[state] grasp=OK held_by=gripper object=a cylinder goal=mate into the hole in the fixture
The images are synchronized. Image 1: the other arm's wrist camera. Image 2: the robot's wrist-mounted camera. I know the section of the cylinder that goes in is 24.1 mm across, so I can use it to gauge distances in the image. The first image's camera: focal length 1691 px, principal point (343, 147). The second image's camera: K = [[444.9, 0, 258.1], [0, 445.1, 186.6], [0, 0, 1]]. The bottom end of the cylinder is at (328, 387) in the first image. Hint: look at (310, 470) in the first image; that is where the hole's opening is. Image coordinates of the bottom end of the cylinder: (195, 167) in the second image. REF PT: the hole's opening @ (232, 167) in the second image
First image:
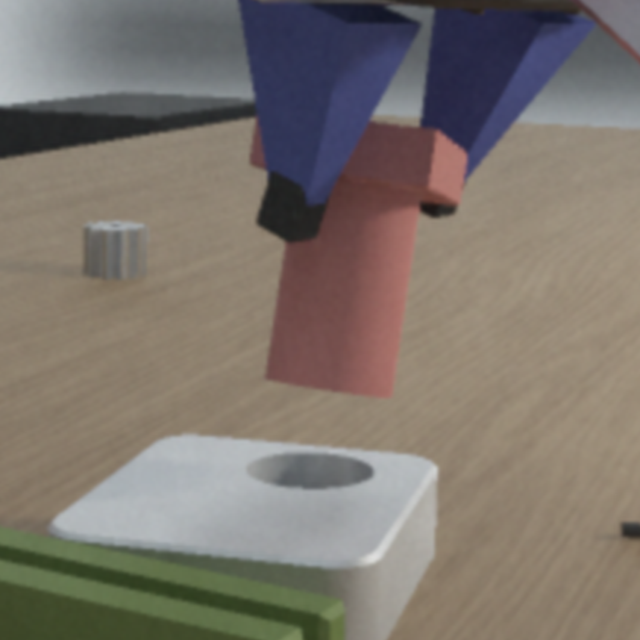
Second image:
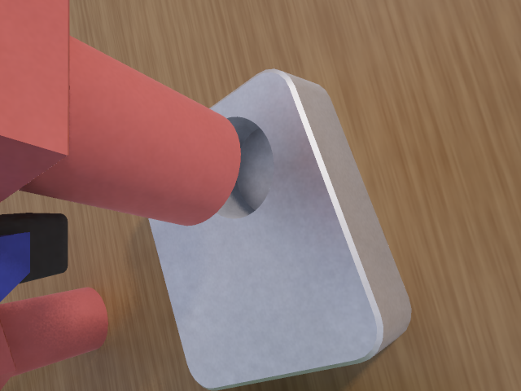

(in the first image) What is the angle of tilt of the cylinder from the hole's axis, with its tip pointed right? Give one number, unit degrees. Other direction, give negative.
-7
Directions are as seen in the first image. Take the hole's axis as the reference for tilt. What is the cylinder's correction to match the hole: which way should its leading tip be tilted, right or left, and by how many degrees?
Right, 7 degrees
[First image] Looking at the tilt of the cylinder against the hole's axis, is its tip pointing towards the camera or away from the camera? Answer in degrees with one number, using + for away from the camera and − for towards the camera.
-11
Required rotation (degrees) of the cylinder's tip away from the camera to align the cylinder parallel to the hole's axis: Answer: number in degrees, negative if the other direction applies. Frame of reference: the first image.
+11
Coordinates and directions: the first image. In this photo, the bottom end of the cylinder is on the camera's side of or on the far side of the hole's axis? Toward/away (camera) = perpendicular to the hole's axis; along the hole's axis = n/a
camera's side
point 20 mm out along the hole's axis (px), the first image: (312, 365)
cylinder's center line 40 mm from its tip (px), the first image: (359, 175)
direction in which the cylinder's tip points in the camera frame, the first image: [-0.15, 0.98, -0.09]
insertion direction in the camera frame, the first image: [-0.03, 1.00, 0.09]
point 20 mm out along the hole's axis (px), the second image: (168, 164)
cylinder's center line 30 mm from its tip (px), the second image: (56, 117)
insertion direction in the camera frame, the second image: [0.60, 0.00, 0.80]
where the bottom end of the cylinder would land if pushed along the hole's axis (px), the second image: (245, 170)
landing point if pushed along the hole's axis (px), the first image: (325, 474)
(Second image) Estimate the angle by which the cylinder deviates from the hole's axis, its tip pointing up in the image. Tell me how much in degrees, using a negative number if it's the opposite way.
-13
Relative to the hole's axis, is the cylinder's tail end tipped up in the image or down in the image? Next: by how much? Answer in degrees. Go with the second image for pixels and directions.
up, 13°
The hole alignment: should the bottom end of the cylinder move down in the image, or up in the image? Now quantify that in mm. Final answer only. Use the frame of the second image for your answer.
0 mm
